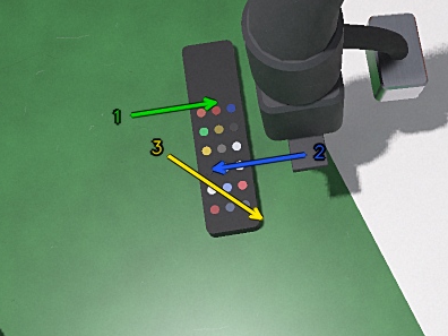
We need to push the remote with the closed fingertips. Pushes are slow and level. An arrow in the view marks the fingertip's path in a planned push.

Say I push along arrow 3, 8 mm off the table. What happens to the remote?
It slides, and turns counterclockwise by about 25° (seen from above).
